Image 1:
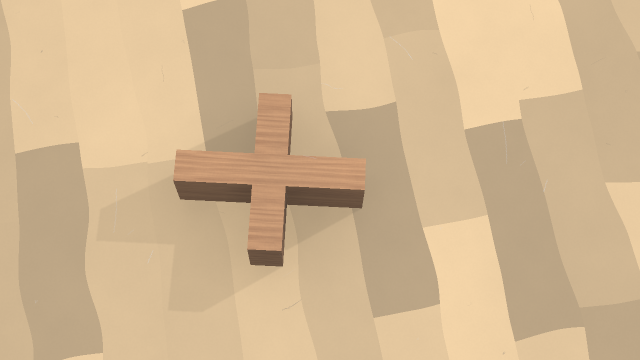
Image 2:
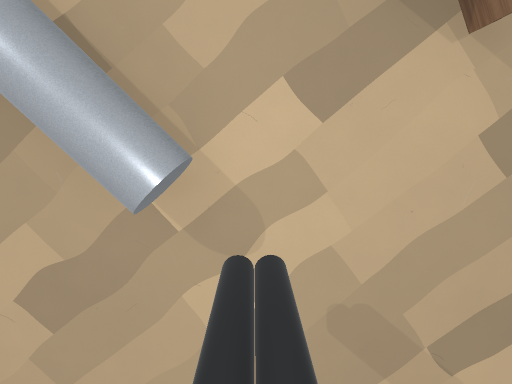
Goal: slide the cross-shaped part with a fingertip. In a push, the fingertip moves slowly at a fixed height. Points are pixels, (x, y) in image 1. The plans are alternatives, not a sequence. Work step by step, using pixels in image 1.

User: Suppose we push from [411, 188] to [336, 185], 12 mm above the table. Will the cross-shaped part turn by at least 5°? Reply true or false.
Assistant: Center of mass: [271, 179]
Looking along the push, its line passes 1 mm left of the center of mass.
That leaves almost no lever to turn it.
Answer: false

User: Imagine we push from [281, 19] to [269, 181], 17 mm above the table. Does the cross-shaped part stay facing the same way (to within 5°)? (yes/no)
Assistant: Center of mass: [271, 179]
The line of the push goes through the center of mass.
That leaves almost no lever to turn it.
Answer: yes

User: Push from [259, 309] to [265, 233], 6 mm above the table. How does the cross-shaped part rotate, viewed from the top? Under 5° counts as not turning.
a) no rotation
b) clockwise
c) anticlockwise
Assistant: Center of mass: [271, 179]
Looking along the push, its line passes 1 mm left of the center of mass.
That leaves almost no lever to turn it.
Answer: a

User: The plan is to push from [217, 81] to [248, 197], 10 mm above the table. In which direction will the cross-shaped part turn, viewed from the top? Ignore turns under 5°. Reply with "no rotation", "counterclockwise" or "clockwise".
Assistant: Center of mass: [271, 179]
Looking along the push, its line passes 12 mm right of the center of mass.
Pushing on the right turns it counterclockwise.
Answer: counterclockwise

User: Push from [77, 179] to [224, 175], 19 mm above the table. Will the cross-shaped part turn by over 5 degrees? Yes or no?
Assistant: Center of mass: [271, 179]
The line of the push goes through the center of mass.
That leaves almost no lever to turn it.
Answer: No
